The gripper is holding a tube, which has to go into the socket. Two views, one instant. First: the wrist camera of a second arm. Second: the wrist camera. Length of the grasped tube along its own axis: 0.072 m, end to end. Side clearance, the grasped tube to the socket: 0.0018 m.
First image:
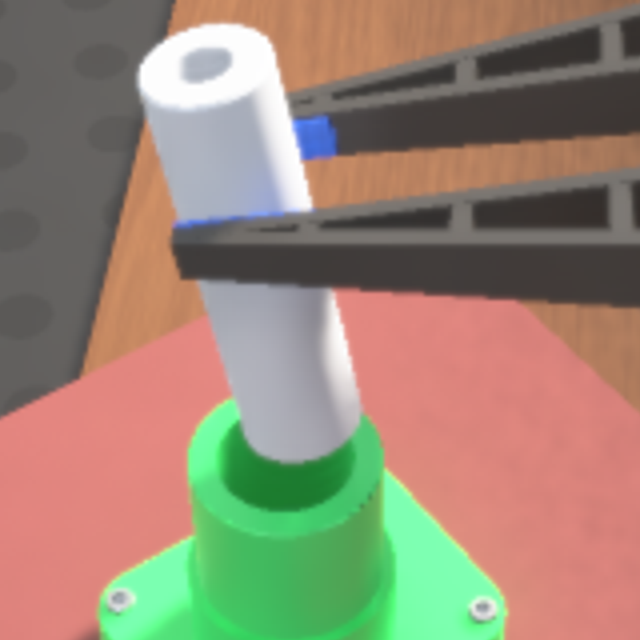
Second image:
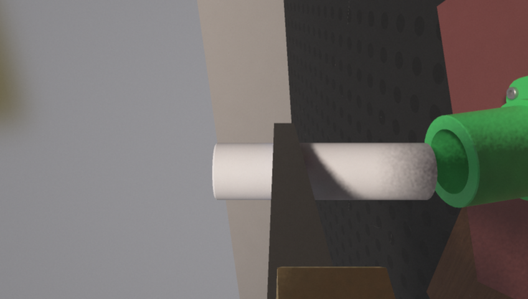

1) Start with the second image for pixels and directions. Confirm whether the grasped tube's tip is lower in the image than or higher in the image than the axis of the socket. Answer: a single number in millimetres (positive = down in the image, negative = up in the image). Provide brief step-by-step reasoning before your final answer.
Tip at (424, 171), socket at (447, 161)
Gap along the axis ≈ 10.3 mm
Pushed straight in, it lands at (452, 167)
Its miss has a component of 6.1 px down in the image
Scale that way ≈ 2.87 px/mm
Offset = 6.1 / 2.87 = 2.1 mm
Answer: 2.1

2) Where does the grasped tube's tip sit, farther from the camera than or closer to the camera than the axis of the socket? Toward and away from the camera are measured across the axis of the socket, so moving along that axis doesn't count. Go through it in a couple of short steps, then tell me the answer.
The second image: tip at (424, 171), socket at (447, 161)
The first image: tip at (302, 417), socket at (285, 457)
Let g be the gap along the axis, d the offset away from the second image's camera, and s the offset downward in the second image
s ≈ 2.1 mm
In the second image it looks 7.7 mm out along the axis: 0.86 g + 0.51 d = 7.7
In the first image it looks 6.3 mm out along the axis: 0.64 g - 0.46 d - 0.61 s = 6.3
Solving: g = 10.3 mm, d = -2.2 mm
Answer: closer

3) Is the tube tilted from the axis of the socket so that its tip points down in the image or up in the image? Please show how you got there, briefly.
Tip at (424, 171)
50 mm back along its center line: (279, 171)
If it were straight, that would be at (282, 192)
The difference has a component of 22.1 px up in the image
At about 2.97 px/mm, that's 22.1 / 2.97 = 7.4 mm
Its tail end leans asin(7.4 / 50) = 9° that way, so its tip points down in the image
Answer: down

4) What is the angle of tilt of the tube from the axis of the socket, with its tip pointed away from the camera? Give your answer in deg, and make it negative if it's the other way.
-5

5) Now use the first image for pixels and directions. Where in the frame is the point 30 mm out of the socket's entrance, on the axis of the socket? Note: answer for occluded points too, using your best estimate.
(278, 333)

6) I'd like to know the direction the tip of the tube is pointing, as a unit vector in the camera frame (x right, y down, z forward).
[0.19, 0.73, 0.65]

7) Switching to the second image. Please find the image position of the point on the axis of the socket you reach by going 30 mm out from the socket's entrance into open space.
(366, 173)

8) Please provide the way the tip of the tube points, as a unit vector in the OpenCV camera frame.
[1.00, 0.00, 0.00]

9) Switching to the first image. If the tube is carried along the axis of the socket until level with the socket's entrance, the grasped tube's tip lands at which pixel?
(304, 457)
